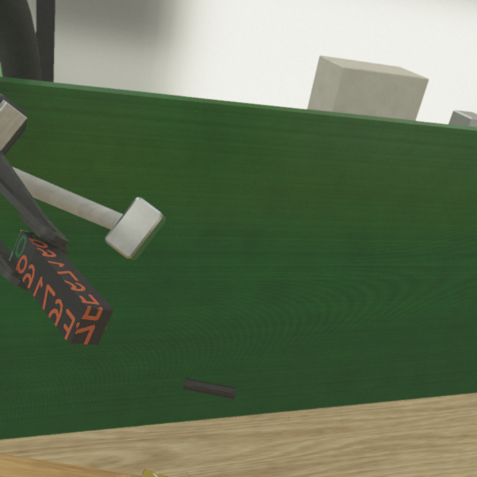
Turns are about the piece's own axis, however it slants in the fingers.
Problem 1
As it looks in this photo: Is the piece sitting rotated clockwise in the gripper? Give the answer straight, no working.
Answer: no
